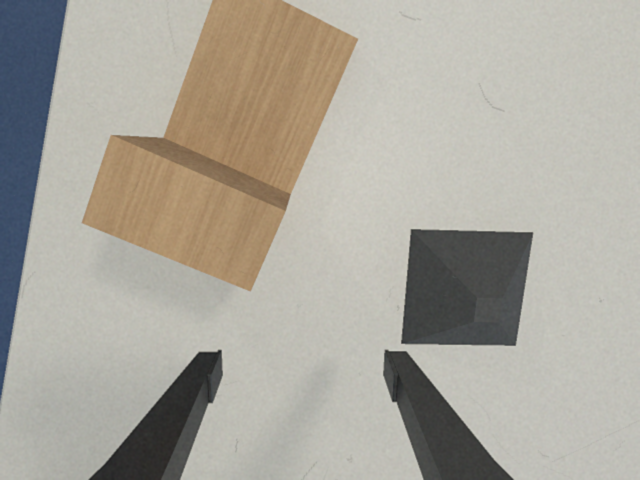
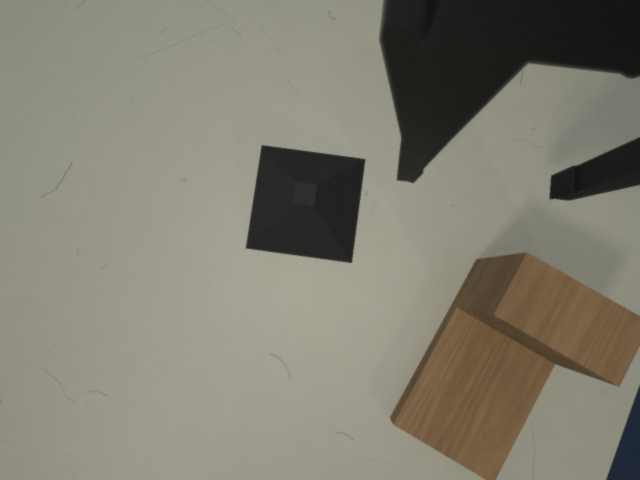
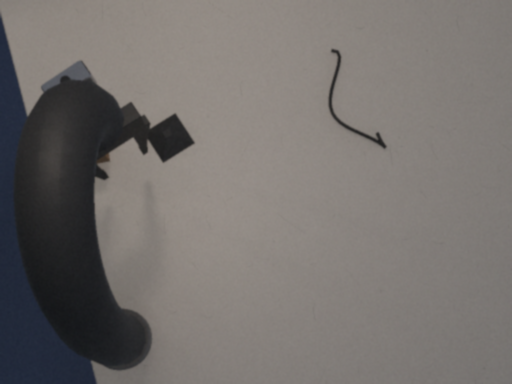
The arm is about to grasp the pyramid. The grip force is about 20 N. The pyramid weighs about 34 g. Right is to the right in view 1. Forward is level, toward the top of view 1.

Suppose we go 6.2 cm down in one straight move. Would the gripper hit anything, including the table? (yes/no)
yes
